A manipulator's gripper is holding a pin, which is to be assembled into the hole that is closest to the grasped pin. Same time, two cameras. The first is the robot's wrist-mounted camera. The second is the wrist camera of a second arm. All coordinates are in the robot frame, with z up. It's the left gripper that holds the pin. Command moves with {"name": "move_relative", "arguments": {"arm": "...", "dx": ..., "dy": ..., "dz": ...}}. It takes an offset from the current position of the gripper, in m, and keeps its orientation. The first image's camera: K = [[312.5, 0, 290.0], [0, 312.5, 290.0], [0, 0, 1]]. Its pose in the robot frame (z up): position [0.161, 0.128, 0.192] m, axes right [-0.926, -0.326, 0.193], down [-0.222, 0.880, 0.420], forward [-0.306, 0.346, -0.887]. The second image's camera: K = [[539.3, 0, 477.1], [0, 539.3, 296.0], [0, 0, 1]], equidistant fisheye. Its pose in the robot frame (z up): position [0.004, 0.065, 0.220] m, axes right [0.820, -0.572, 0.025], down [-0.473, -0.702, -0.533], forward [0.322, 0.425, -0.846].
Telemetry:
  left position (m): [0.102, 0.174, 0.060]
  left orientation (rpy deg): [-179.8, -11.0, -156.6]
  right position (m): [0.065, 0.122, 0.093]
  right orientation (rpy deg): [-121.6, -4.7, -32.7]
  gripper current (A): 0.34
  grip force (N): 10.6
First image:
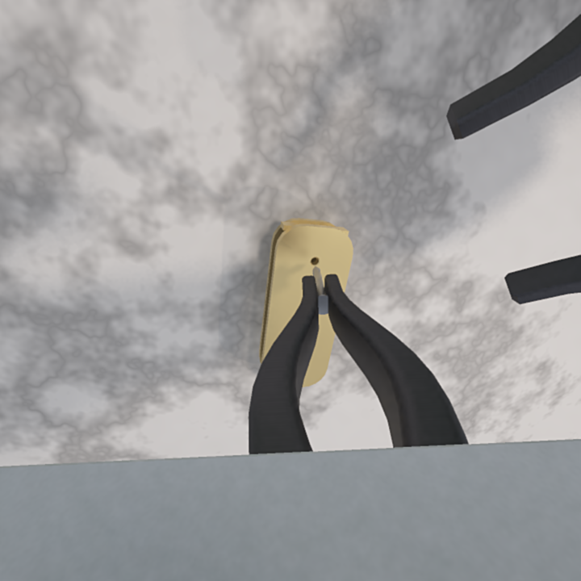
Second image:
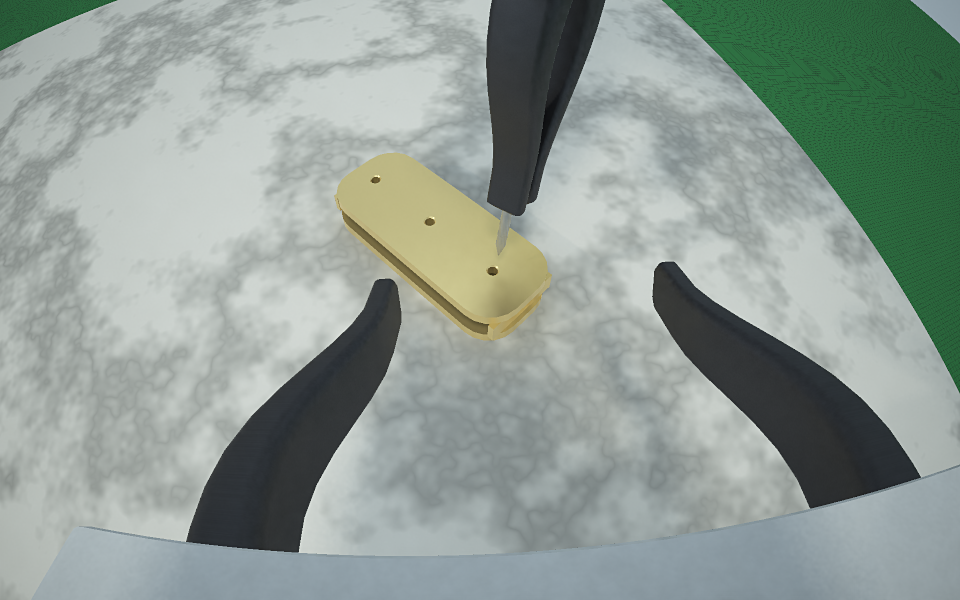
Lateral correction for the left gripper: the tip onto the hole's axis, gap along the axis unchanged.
{"name": "move_relative", "arguments": {"arm": "left", "dx": -0.003, "dy": 0.000, "dz": 0.000}}
